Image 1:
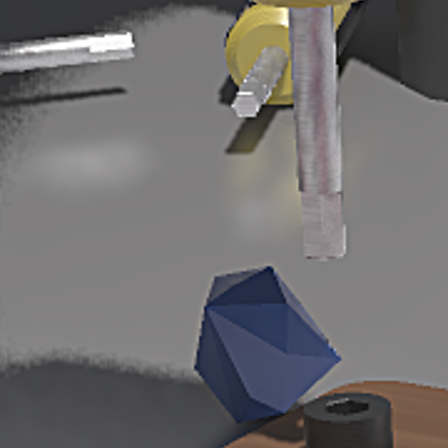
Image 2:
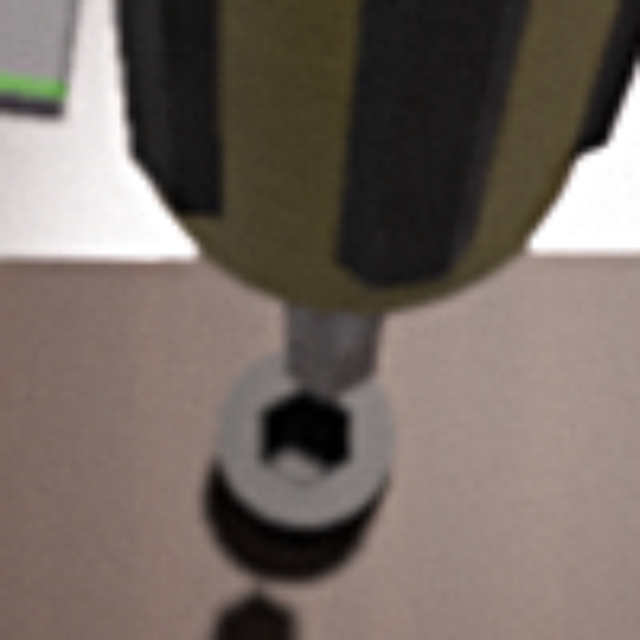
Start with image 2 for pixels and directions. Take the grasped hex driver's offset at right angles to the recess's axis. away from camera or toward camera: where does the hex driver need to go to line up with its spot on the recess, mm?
away from camera, 1.5 mm
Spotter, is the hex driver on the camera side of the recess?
Yes
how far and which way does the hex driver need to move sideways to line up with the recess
1.0 mm left
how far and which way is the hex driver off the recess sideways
1.0 mm right
